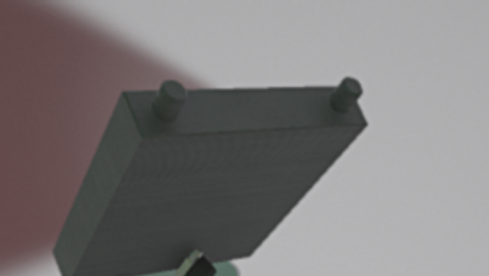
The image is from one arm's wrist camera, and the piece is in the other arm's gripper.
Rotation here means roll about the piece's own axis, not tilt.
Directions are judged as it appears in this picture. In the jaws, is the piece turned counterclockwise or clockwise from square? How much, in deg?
clockwise, 29 deg
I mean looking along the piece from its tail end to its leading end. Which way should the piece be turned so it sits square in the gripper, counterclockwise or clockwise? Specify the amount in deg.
clockwise, 29 deg
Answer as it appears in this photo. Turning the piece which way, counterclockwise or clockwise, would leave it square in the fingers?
counterclockwise
